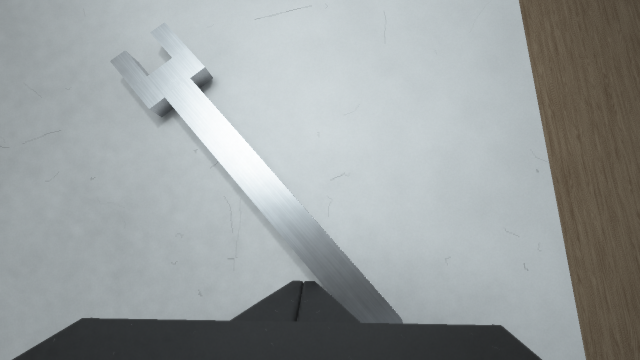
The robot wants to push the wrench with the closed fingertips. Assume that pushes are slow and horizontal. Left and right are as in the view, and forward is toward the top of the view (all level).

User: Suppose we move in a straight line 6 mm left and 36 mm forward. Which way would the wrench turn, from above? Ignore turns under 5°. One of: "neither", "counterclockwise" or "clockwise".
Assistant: counterclockwise

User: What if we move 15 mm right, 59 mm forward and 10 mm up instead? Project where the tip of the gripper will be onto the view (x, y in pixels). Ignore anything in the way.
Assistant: (333, 172)

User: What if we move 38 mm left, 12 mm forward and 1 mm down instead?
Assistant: (231, 264)

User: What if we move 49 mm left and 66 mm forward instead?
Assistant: (217, 164)

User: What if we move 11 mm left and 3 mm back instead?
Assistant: (282, 297)

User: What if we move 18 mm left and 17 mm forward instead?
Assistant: (269, 255)
